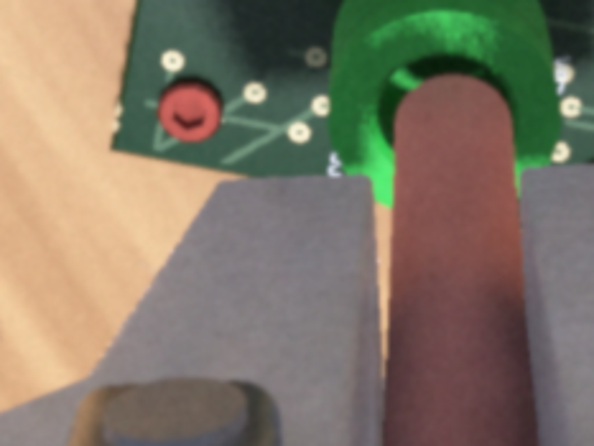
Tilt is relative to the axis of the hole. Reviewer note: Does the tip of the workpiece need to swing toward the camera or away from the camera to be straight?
The tip needs to swing 2° away from the camera.

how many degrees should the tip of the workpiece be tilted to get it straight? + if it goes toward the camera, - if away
-2°

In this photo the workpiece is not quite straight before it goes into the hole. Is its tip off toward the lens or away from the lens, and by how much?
Toward the lens, 2°
